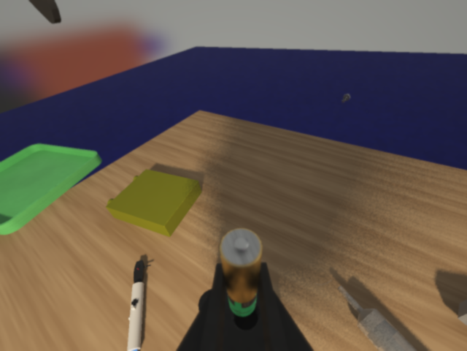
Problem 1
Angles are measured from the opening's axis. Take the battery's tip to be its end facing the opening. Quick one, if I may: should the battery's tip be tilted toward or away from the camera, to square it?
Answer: Toward
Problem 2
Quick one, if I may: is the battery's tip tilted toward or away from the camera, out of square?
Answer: Away
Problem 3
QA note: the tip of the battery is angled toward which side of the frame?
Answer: Left
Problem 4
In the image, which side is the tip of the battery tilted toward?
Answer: Left
